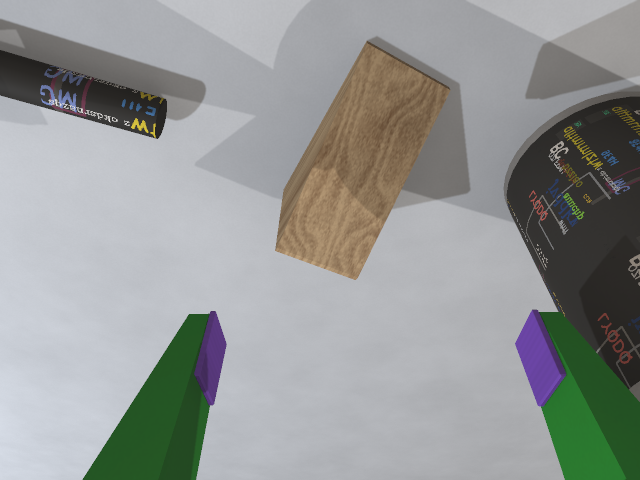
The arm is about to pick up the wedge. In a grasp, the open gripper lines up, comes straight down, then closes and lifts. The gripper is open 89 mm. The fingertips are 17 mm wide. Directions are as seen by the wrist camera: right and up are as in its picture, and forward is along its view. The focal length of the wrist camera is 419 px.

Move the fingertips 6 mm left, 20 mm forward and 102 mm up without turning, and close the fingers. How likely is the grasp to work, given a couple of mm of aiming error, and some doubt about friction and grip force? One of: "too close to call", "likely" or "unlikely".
unlikely

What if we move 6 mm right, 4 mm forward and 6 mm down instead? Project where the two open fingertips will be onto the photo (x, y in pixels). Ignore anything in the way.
[245, 342] and [536, 341]

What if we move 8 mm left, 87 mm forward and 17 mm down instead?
[246, 324] and [422, 323]
